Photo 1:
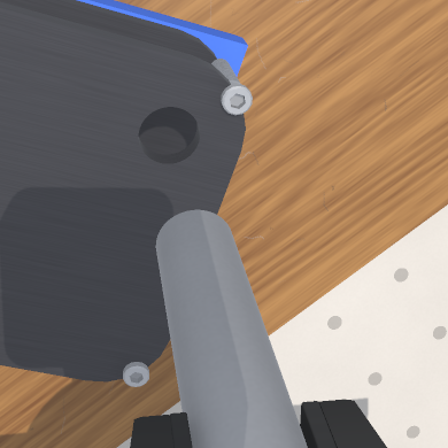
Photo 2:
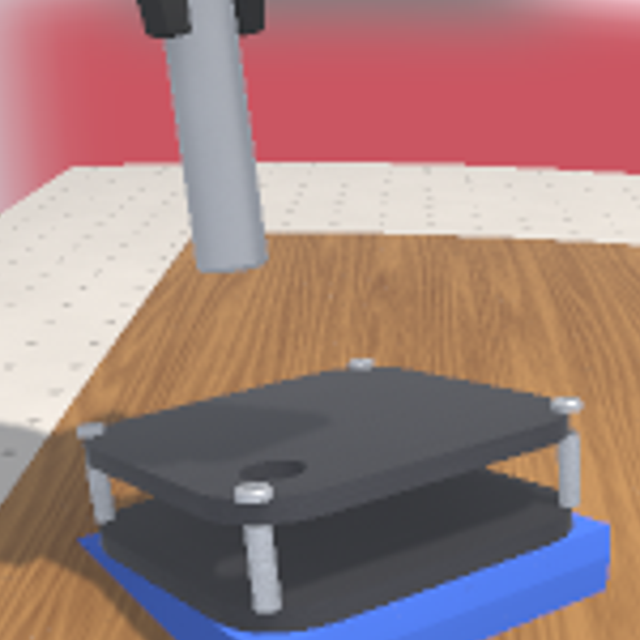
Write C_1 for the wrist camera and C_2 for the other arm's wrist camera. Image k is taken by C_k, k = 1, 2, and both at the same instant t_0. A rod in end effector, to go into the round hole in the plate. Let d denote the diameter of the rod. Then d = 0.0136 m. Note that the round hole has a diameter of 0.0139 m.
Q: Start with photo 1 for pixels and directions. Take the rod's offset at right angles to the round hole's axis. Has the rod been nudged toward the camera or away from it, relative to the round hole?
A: Away from it
